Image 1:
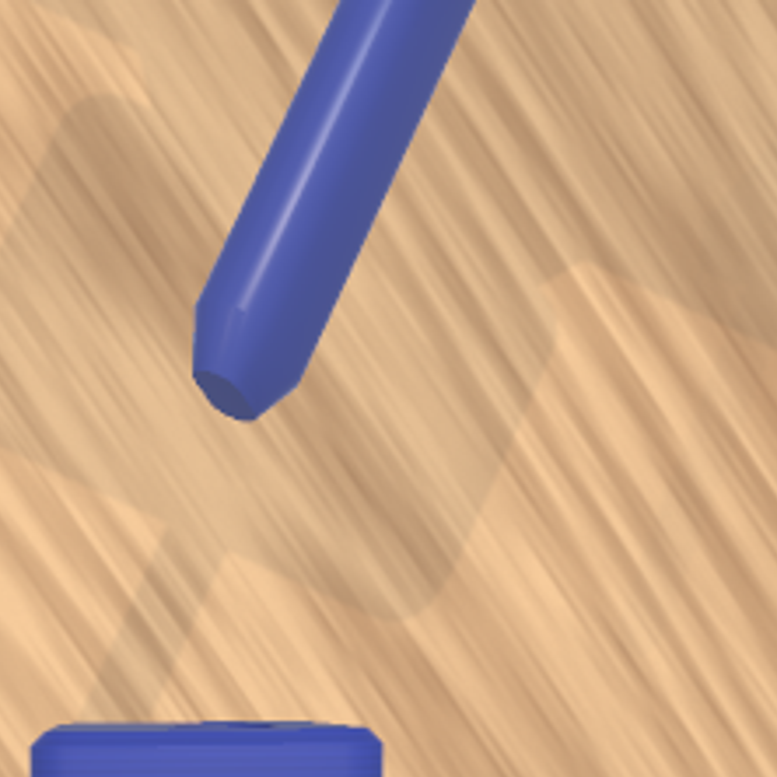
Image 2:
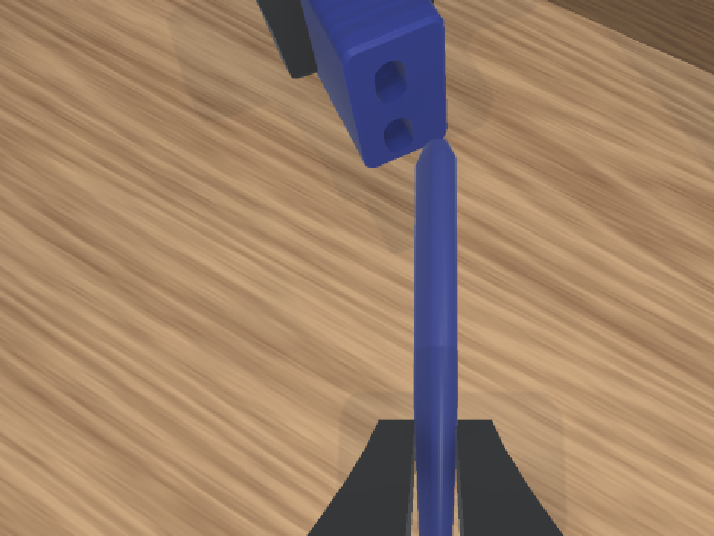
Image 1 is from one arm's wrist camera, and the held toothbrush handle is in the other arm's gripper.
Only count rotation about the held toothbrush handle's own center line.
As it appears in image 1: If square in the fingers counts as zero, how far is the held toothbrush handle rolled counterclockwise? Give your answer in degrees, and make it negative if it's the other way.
29.9
